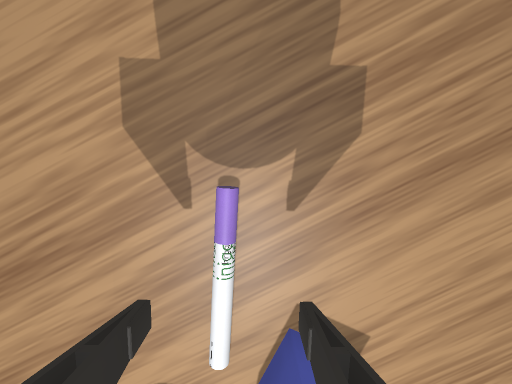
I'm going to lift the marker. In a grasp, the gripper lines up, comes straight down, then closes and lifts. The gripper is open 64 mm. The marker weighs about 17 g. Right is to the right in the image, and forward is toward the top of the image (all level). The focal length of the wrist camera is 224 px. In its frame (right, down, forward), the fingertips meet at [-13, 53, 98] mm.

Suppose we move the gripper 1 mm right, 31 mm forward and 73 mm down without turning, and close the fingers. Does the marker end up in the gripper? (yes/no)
yes

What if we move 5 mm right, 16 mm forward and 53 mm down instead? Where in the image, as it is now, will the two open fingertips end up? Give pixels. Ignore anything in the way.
[194, 237] and [291, 239]

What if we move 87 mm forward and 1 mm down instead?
[138, 103] and [303, 108]

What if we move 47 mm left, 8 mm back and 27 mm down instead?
[88, 295] and [204, 297]

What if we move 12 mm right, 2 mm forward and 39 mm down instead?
[199, 267] and [304, 268]

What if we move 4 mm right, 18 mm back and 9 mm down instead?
[171, 334] and [303, 336]

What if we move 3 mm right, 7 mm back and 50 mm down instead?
[190, 272] and [287, 274]

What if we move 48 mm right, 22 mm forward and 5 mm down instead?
[261, 258] and [402, 260]
